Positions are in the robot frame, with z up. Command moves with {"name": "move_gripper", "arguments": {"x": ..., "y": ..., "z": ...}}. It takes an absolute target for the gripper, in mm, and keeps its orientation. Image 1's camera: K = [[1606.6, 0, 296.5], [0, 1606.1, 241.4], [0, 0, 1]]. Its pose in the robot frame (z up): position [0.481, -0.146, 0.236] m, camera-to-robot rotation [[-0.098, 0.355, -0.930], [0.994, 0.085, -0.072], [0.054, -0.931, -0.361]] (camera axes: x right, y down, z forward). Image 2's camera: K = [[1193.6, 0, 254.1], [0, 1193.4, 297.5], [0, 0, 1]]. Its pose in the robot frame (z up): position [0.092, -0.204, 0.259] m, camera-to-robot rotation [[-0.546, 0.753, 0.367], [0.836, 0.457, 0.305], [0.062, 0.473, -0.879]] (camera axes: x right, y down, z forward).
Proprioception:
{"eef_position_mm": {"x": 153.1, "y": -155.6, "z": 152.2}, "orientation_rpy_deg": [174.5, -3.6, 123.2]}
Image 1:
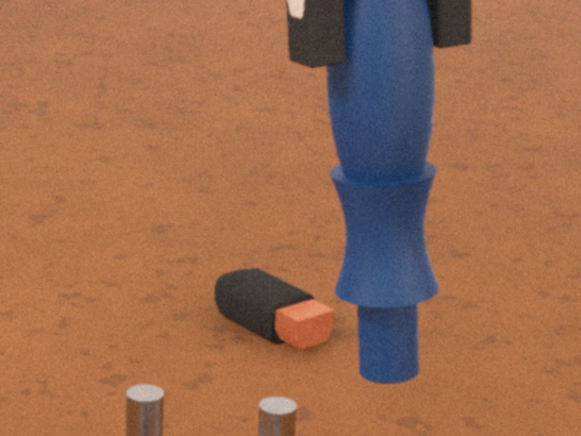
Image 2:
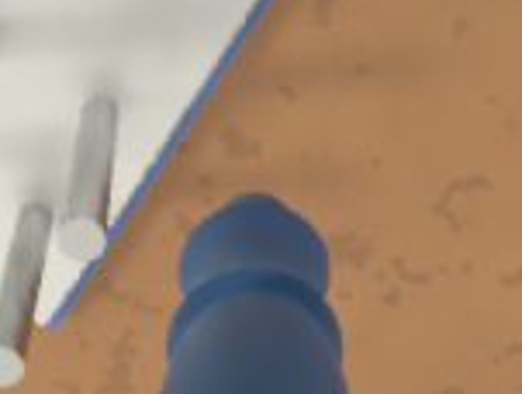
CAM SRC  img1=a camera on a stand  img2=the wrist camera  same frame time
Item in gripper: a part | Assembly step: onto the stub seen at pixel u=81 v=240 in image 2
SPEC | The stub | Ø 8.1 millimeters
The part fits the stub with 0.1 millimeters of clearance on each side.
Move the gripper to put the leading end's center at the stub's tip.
{"name": "move_gripper", "arguments": {"x": 170.5, "y": -178.7, "z": 150.4}}
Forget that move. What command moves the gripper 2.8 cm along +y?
{"name": "move_gripper", "arguments": {"x": 153.1, "y": -127.6, "z": 152.2}}
